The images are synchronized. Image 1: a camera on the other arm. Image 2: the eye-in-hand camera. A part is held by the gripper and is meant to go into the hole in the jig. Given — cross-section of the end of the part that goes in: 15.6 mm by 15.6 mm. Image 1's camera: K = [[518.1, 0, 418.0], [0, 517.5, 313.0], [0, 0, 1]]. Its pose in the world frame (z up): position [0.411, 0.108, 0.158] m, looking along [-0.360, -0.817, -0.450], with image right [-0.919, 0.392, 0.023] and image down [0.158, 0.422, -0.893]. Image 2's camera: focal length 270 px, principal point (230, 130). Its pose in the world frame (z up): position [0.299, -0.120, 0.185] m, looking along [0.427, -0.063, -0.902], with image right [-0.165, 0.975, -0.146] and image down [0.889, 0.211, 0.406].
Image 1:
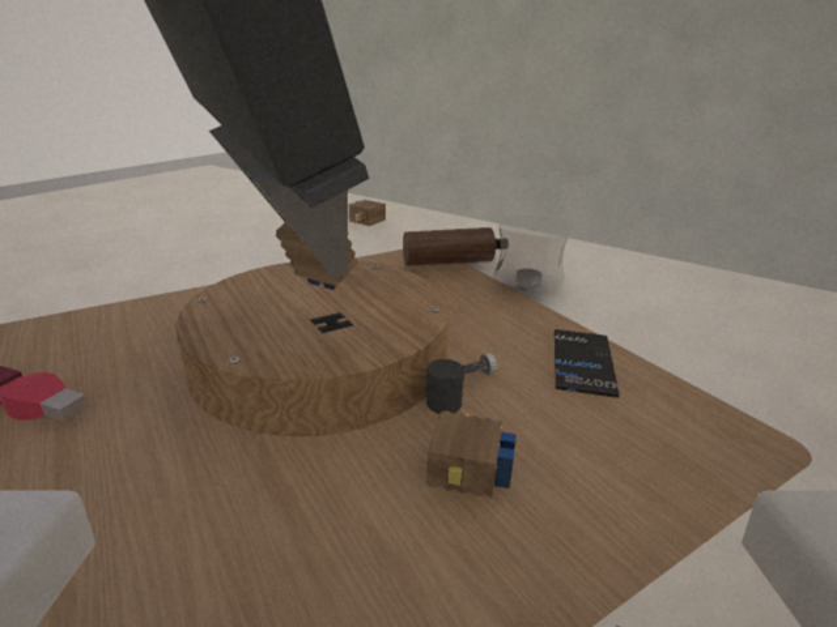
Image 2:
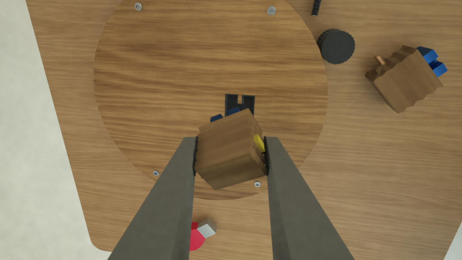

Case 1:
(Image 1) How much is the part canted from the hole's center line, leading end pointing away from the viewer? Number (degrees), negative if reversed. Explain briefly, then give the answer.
Leading end at (330, 277)
10 mm back along its center line: (324, 262)
If it were straight, that would be at (329, 259)
The difference has a component of 1.9 px toward the viewer
At about 0.73 px/mm, that's 1.9 / 0.73 = 2.6 mm
Its rear end leans asin(2.6 / 10) = 15° that way, so its leading end points away from the viewer
Final answer: 15
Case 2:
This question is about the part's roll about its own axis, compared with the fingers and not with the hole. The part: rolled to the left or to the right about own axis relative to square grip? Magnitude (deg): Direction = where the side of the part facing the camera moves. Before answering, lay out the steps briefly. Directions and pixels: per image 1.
Across its leading end, its midline runs from (321, 287) to (338, 268)
Square in the fingers, that would run from (317, 284) to (343, 270)
So it's rolled about 27° to the right
Final answer: 27 deg right
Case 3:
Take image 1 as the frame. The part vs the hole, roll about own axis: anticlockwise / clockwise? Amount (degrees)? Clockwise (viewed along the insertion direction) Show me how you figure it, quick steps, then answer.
Across its leading end, its midline runs from (321, 287) to (338, 268)
Matched to the hole, that would run from (317, 284) to (343, 270)
So it's rolled about 27° anticlockwise
Final answer: 27 deg anticlockwise
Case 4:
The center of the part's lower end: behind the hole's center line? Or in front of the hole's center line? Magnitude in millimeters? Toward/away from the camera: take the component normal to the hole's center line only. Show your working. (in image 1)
Image 1: leading end at (330, 277), hole at (331, 322)
Image 2: leading end at (230, 121), hole at (239, 108)
Let g be the gap along the axis, d the offset away from image 1's camera, and s the offset to the right in image 1
s ≈ 0.8 mm
In image 1 it looks 22.6 mm out along the axis: 0.89 g + 0.46 d = 22.6
In image 2 it looks -2.0 mm across the axis (right is positive): -1.0 d + 0.09 s = -2.0
Solving: g = 24.3 mm, d = 2.1 mm
Final answer: 2.1 mm behind
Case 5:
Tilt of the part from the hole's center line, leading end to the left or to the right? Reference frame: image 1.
Right
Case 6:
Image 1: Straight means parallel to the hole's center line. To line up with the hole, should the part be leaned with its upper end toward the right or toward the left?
Its upper end should be leaned toward the right.
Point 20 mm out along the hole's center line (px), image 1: (329, 287)
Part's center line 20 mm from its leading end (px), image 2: (230, 150)
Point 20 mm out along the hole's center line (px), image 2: (235, 121)
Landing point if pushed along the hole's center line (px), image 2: (236, 106)
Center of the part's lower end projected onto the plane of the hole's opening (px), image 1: (332, 320)
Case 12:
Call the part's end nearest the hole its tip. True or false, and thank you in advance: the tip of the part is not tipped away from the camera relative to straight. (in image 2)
True
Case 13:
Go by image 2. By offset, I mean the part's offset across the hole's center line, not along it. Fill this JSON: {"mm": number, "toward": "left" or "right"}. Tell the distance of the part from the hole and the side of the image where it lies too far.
{"mm": 2.0, "toward": "left"}
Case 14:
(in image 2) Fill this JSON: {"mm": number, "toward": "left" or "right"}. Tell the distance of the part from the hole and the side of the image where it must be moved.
{"mm": 2.0, "toward": "right"}
